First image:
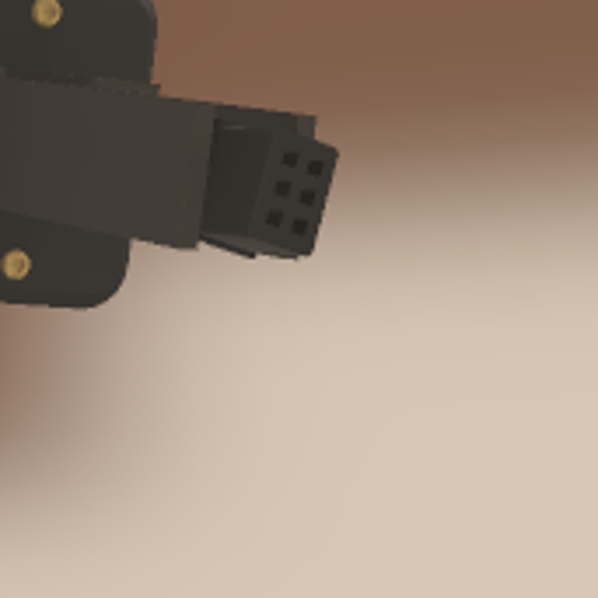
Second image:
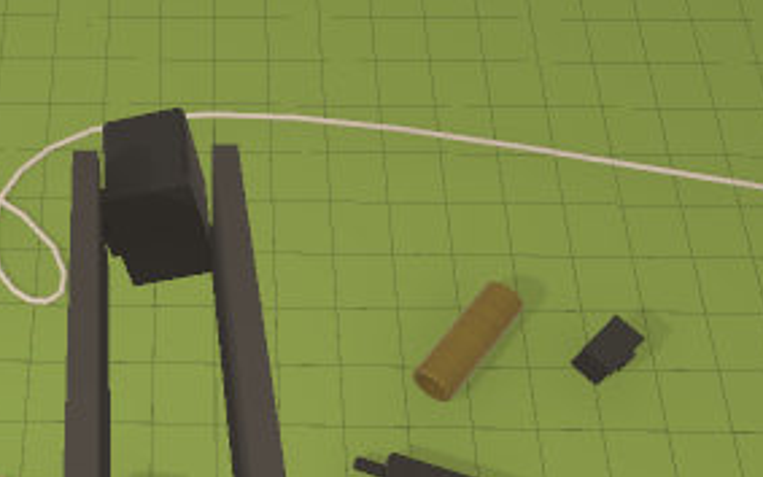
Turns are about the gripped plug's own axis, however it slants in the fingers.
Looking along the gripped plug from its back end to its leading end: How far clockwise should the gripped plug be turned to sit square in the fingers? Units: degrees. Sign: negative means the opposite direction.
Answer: 12
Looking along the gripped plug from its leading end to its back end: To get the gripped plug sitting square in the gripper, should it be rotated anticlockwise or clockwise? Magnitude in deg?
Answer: Anticlockwise, 12 degrees
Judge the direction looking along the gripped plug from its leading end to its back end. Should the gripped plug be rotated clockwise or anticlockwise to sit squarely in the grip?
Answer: Anticlockwise
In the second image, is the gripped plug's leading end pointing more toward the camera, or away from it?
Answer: Away
